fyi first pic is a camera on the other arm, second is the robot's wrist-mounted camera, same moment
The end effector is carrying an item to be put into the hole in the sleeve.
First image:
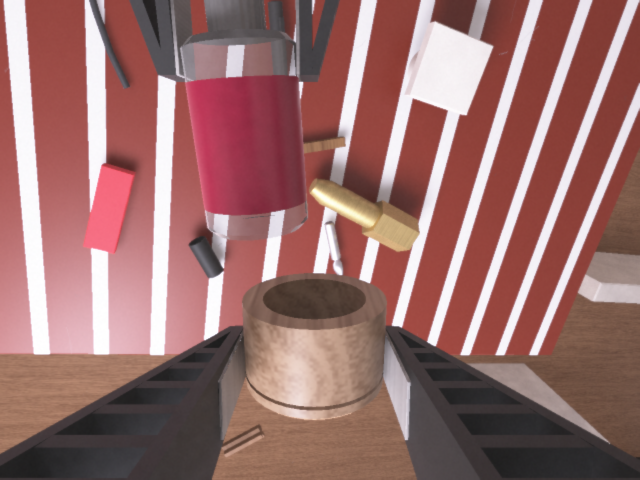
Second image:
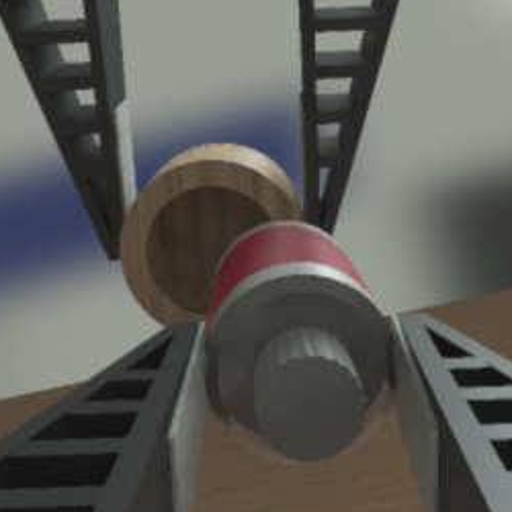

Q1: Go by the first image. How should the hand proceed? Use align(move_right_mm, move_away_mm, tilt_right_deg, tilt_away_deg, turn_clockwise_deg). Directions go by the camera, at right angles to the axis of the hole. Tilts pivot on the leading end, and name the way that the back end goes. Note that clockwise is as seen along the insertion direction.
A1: align(15.4, -3.7, 4, 3, 0)

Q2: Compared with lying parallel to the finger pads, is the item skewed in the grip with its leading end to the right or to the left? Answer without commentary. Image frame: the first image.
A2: Right

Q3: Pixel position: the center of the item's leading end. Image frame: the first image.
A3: (259, 226)

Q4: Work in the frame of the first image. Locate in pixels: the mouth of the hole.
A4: (314, 296)

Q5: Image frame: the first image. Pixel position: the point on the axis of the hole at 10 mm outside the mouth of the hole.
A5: (314, 263)

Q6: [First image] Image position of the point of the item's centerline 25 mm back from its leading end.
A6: (249, 135)

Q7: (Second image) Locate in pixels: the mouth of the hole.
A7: (212, 251)

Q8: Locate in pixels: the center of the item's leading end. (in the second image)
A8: (283, 289)

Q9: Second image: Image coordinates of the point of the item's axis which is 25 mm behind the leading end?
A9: (292, 326)

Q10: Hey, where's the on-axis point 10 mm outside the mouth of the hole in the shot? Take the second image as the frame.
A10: (208, 264)

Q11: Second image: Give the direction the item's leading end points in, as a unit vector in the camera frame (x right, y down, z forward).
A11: [-0.05, -0.09, 0.99]

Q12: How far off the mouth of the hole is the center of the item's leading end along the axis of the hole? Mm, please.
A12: 20.0 mm

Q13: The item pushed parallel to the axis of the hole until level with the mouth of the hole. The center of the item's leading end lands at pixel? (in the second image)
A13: (284, 260)

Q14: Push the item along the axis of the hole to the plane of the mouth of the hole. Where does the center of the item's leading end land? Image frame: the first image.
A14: (261, 293)
